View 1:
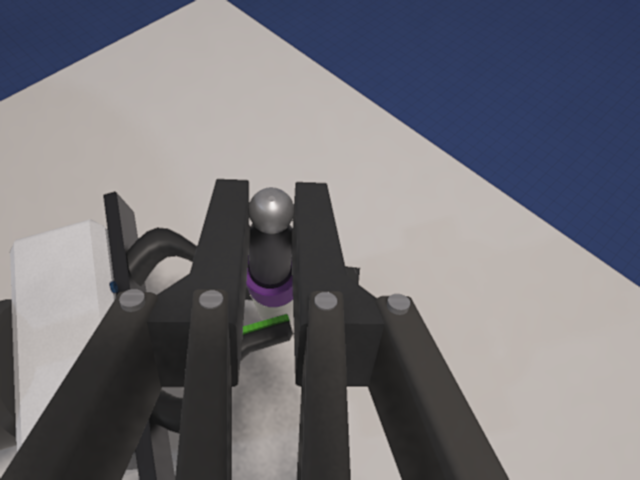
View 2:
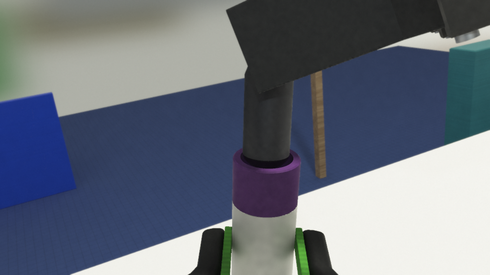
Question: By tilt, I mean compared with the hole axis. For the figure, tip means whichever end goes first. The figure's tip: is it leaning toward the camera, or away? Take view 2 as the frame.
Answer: toward
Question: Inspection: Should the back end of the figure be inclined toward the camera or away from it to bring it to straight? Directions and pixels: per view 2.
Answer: The back end should be inclined 6° toward the camera.
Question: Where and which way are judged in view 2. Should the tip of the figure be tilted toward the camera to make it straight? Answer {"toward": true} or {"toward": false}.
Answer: {"toward": false}
